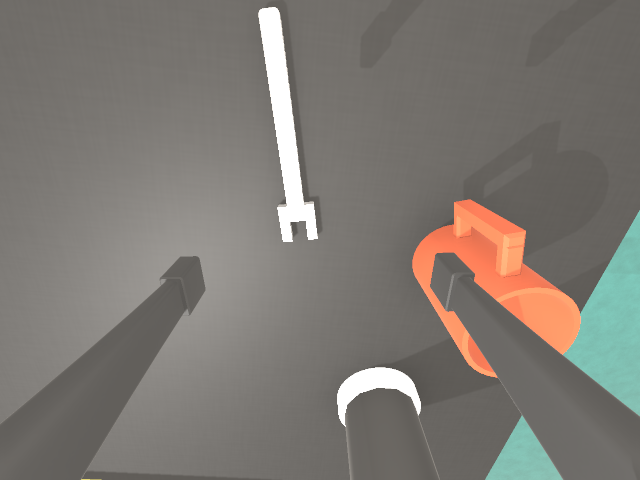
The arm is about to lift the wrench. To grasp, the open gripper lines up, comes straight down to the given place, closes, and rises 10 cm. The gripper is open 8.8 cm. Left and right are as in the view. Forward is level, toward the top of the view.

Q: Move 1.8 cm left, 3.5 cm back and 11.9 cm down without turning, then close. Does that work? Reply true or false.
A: false

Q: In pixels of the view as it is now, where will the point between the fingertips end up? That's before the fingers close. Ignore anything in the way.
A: [295, 235]

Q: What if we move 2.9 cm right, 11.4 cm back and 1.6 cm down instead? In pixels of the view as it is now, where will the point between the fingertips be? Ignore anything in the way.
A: [367, 424]

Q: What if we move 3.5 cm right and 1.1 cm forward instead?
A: [412, 246]

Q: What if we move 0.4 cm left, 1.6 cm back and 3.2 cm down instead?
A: [309, 267]

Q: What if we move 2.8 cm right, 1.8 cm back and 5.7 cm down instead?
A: [365, 250]

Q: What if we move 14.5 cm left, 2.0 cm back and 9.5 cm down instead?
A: [111, 230]

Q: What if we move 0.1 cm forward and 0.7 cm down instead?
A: [317, 261]

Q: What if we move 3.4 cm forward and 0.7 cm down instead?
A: [317, 178]

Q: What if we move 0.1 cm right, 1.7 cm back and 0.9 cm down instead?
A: [321, 295]
